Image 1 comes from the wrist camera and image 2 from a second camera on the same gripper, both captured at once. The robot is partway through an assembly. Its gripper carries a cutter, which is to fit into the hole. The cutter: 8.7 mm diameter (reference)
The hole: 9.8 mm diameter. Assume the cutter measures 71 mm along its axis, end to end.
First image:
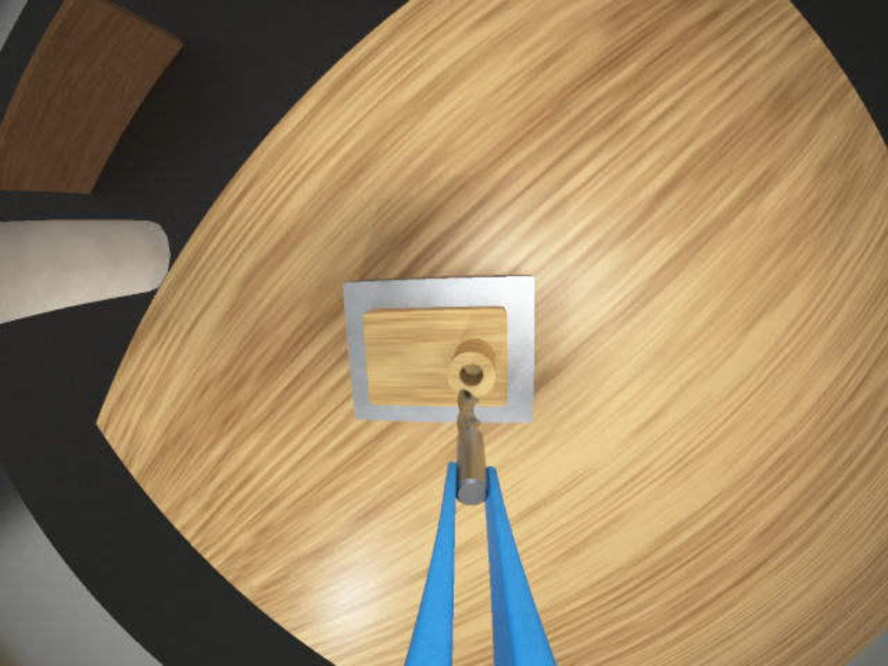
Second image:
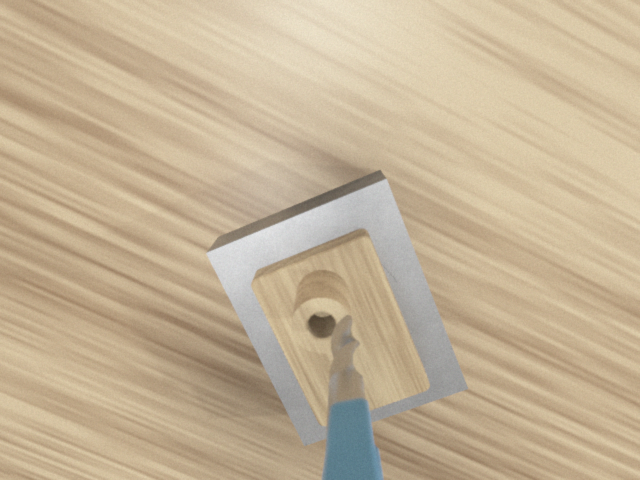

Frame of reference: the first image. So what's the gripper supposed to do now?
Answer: Swing the cutter's tail end 5.0° left, pivoting on its leading end. Shift the cutter 7.8 mm to the near side. Then push it straight in.
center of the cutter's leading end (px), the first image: [467, 396]
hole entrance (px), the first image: [471, 375]
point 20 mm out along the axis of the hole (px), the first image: [467, 391]
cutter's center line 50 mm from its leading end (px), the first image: [470, 455]
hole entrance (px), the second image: [321, 326]
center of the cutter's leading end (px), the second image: [345, 326]
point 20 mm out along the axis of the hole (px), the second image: [321, 356]
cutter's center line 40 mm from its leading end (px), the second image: [346, 386]
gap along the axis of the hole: 4.3 mm
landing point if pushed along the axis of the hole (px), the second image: [344, 321]
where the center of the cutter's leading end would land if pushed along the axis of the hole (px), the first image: [468, 392]
